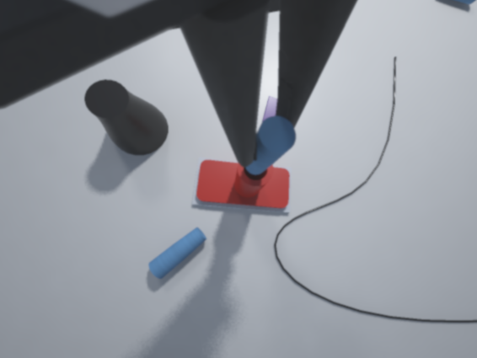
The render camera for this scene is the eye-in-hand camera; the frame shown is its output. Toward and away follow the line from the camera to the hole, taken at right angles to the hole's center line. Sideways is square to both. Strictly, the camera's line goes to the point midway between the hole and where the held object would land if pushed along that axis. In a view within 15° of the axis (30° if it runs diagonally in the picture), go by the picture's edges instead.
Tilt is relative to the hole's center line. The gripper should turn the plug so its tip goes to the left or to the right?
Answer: So the tip goes to the right.
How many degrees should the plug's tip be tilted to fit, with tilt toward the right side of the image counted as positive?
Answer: 4.0°
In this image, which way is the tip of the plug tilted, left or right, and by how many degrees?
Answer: Left, 4.0 degrees
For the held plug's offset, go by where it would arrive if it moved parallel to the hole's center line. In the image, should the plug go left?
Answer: No
